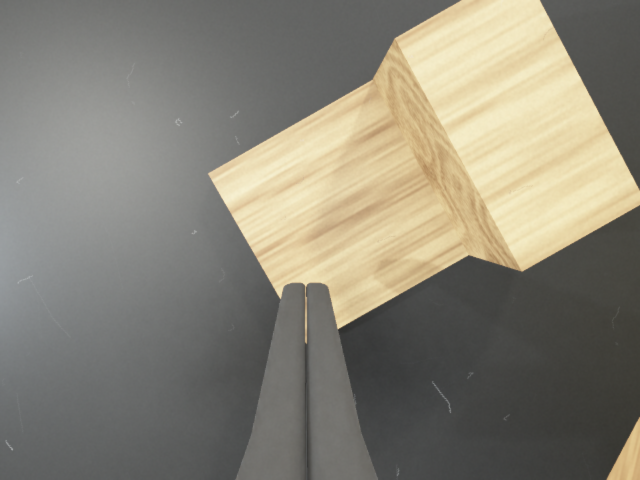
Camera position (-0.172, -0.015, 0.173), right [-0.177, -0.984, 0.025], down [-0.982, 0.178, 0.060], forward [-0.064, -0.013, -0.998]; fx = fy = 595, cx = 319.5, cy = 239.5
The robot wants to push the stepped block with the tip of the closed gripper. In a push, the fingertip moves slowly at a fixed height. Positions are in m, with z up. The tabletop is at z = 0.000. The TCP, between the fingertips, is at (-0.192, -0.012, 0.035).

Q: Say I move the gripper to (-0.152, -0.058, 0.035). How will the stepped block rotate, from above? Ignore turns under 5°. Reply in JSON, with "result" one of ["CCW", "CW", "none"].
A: {"result": "CW"}

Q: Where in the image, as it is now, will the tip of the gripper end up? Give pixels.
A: (470, 83)

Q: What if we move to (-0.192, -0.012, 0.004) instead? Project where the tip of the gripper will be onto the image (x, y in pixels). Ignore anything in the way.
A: (305, 274)
